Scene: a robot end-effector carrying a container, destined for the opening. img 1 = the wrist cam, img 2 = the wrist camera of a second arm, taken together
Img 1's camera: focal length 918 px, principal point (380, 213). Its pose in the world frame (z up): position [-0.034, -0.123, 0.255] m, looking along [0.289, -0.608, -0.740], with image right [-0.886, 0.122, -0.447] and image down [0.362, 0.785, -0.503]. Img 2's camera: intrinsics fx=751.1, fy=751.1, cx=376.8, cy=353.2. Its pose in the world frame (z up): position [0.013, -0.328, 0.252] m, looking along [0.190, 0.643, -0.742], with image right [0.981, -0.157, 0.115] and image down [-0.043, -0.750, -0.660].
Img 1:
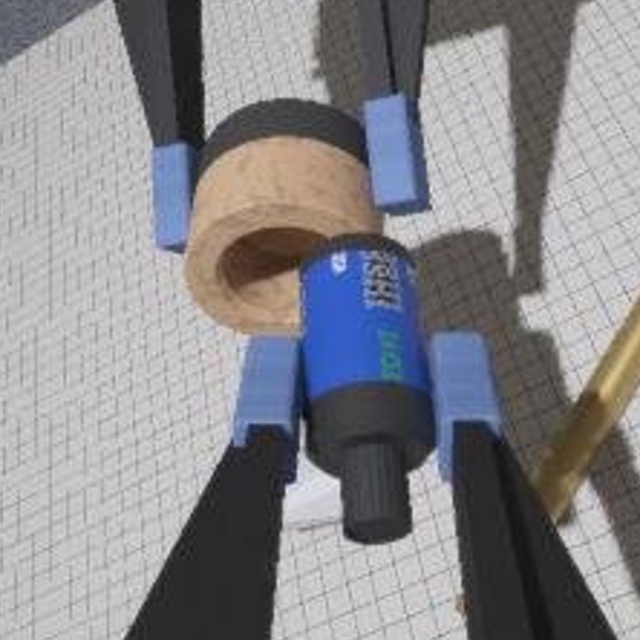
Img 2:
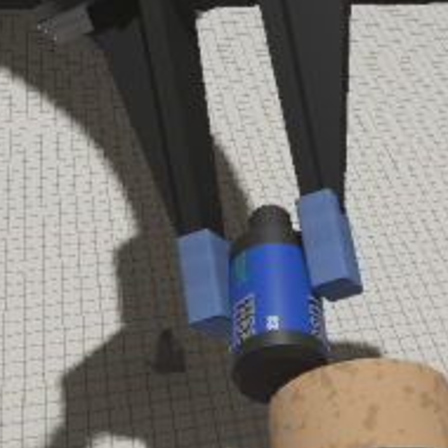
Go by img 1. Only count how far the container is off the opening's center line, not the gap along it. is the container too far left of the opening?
no

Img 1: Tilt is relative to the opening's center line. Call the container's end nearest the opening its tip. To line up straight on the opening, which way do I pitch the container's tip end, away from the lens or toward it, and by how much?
Away from the lens, 6.9°

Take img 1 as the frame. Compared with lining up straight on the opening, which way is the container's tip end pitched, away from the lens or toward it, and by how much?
Toward the lens, 6.9°

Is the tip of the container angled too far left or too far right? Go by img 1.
Too far left

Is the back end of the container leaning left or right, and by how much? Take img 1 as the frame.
Right, 3.1°

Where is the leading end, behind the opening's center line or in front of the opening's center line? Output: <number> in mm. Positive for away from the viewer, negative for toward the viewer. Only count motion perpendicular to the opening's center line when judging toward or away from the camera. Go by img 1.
-10

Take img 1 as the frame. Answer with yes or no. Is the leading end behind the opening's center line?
No
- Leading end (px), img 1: (356, 261)
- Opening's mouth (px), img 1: (286, 277)
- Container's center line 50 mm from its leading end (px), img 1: (377, 516)
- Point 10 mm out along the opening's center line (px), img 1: (283, 315)
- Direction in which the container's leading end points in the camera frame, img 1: [-0.08, -0.76, 0.64]
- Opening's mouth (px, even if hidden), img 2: (360, 403)
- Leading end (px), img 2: (282, 382)
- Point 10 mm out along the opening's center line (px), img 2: (355, 364)
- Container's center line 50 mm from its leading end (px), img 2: (270, 226)
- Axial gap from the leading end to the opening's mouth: 5 mm
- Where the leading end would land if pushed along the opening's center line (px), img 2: (283, 404)
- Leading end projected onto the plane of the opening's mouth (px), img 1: (355, 241)
